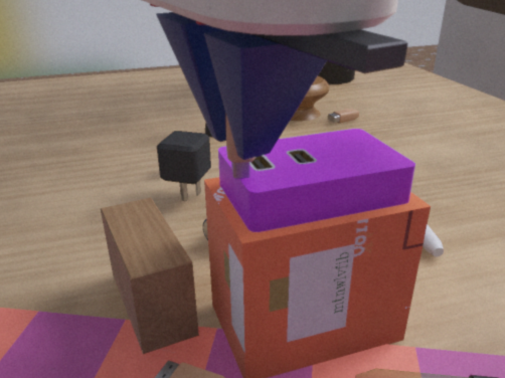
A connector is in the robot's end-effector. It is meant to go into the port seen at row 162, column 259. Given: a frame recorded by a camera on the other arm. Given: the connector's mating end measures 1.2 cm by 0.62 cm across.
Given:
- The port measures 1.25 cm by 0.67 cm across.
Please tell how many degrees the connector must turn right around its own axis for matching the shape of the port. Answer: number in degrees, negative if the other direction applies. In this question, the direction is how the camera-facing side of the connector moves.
13
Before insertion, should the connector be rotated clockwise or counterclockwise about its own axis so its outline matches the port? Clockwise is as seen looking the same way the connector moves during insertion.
counterclockwise
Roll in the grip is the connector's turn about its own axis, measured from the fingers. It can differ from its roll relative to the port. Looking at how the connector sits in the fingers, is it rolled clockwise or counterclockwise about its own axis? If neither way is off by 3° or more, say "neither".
clockwise
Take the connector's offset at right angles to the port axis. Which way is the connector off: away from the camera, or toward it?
toward
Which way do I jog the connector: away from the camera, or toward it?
away
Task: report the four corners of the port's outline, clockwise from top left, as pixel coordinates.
[246, 157], [262, 155], [273, 167], [257, 170]
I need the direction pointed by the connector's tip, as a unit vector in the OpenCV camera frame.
[-0.01, 0.85, 0.52]
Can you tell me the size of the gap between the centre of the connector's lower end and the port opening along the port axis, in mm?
0
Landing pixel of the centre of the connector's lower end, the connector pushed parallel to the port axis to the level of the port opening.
[240, 172]
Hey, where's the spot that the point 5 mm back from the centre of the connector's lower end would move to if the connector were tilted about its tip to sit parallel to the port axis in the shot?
[240, 159]
